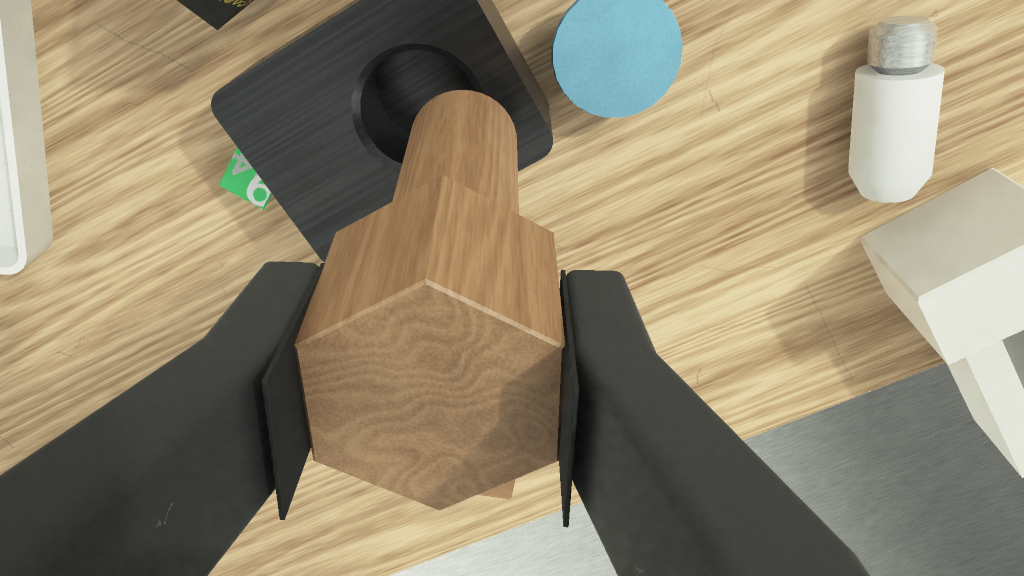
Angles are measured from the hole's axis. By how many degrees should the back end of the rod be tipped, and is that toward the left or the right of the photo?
2°, toward the left.

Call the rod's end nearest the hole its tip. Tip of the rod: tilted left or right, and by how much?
Left by 2°

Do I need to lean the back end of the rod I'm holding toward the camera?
Yes.

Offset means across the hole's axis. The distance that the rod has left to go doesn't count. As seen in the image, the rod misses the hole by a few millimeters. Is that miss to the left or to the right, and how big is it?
To the right, 13.3 mm

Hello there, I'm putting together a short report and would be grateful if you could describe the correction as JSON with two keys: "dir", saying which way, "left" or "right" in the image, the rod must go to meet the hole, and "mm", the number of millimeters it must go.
{"dir": "left", "mm": 13.3}

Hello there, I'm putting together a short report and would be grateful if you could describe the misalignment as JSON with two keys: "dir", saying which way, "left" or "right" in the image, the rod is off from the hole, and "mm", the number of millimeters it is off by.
{"dir": "right", "mm": 13.3}
